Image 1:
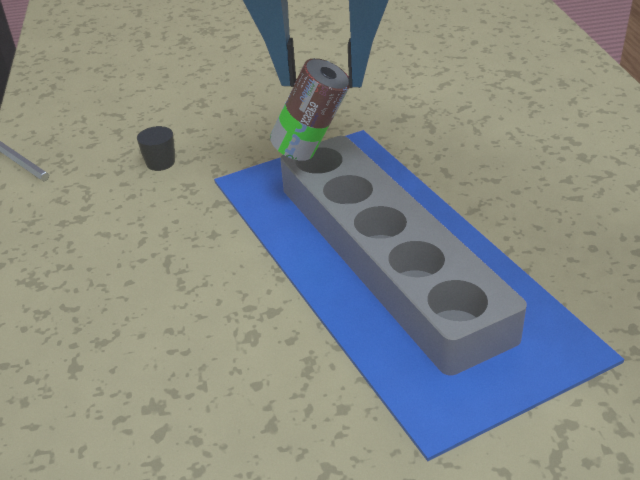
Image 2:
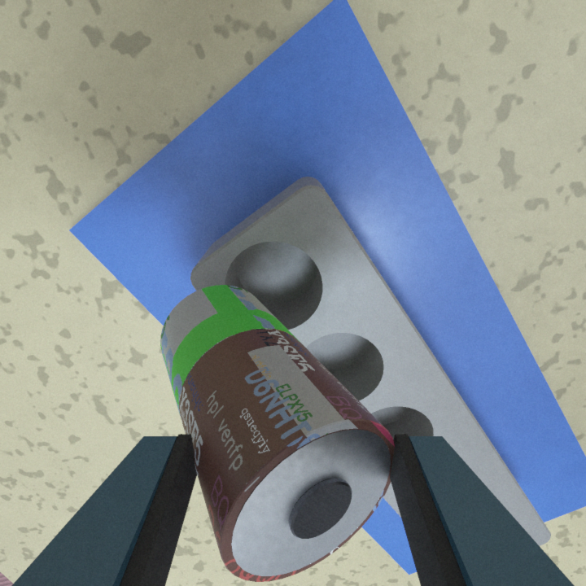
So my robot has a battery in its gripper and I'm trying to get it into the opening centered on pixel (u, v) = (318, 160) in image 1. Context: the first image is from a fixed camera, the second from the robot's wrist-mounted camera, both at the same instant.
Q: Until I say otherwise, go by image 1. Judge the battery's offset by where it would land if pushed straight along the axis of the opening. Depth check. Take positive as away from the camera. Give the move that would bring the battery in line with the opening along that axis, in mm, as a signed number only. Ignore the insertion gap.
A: +4.5

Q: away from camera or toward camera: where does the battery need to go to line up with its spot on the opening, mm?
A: away from camera, 4.5 mm

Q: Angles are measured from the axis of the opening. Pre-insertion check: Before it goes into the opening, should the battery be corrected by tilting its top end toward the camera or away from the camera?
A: Its top end should be tilted 5.6° away from the camera.

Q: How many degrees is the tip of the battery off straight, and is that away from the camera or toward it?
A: 5.6°, away from the camera

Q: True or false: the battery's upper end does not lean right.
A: false

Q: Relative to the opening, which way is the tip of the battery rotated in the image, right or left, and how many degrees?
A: Left, 26.3 degrees

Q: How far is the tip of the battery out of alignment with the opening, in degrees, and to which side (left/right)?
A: 26.3 degrees, left

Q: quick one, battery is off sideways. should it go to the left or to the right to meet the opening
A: to the right

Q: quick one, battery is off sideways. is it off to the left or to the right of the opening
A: to the left

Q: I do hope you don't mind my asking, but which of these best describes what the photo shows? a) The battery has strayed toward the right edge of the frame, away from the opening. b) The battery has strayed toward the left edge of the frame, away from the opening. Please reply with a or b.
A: b
